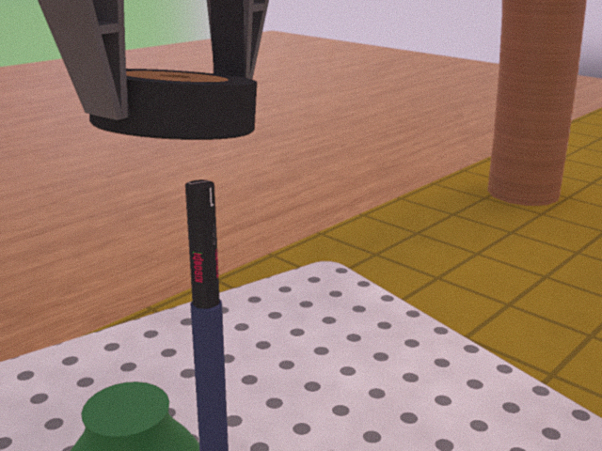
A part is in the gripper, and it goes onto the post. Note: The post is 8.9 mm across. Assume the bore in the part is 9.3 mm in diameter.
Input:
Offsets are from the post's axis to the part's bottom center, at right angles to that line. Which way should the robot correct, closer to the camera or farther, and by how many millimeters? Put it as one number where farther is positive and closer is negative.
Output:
-8 mm
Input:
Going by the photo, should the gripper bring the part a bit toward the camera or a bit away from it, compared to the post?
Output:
A bit toward the camera, 8 mm.
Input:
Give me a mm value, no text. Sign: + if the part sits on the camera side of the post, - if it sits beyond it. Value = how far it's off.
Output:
-8
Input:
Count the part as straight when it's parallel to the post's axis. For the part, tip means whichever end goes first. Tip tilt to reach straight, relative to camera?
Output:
7° away from the camera.
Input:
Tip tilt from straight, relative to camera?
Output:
7° toward the camera.
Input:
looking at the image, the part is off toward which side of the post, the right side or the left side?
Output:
the left side
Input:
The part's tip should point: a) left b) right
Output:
b
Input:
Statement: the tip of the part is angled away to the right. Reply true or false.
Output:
false
